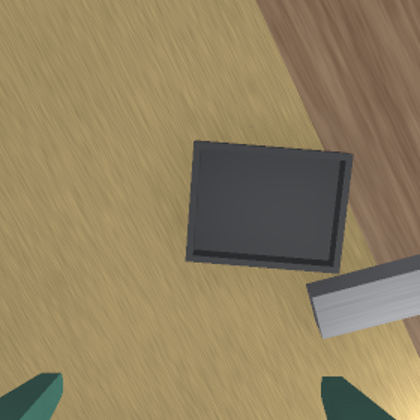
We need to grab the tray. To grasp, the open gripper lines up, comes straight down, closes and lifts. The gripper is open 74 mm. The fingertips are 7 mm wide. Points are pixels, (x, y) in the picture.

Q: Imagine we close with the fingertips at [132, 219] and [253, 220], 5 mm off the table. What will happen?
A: It's held firmly, and lifts cleanly.
